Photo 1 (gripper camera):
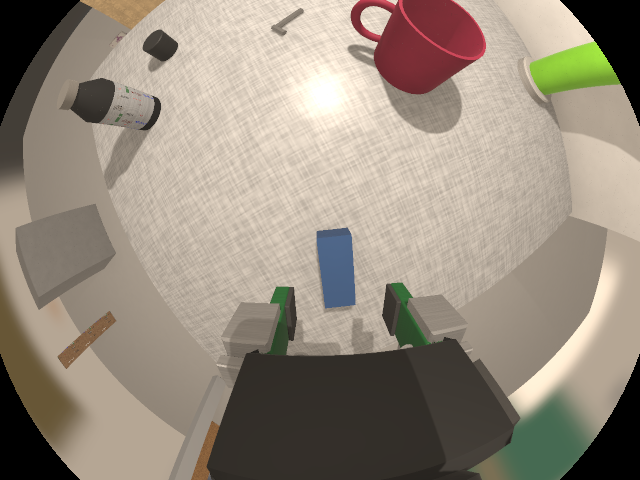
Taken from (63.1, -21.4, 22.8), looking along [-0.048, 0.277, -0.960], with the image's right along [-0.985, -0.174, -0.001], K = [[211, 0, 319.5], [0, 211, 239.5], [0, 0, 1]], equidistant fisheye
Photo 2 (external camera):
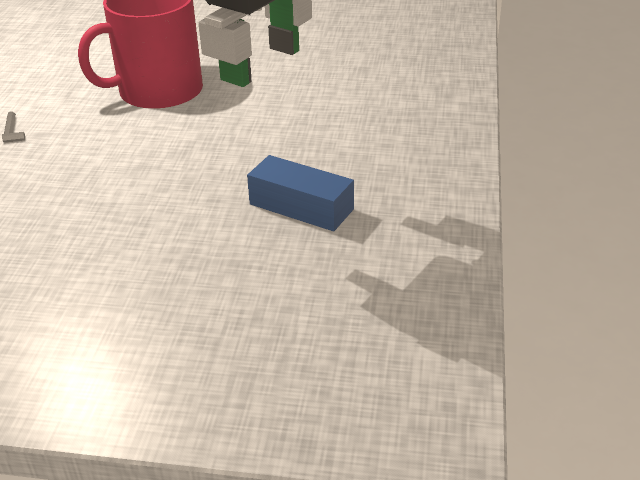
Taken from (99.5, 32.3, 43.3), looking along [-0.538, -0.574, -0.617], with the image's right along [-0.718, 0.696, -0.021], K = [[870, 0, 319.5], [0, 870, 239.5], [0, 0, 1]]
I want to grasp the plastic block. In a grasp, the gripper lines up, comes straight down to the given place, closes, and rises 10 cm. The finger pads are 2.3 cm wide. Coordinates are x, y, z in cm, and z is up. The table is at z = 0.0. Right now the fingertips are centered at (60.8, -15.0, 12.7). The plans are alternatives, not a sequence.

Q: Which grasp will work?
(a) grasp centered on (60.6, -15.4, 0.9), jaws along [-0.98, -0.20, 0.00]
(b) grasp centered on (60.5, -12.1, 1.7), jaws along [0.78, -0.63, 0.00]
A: (a)

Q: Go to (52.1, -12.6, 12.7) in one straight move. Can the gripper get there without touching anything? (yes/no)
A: yes

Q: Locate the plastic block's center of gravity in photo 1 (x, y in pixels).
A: (336, 268)

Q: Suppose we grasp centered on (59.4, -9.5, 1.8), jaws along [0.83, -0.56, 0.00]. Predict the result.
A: A finger hits the plastic block on the way in.

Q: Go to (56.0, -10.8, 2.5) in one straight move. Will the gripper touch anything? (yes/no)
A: yes

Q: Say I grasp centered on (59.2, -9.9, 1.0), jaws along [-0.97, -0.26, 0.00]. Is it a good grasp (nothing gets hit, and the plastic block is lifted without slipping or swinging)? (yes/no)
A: yes

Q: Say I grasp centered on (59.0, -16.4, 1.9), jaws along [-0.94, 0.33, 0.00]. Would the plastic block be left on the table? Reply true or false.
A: true
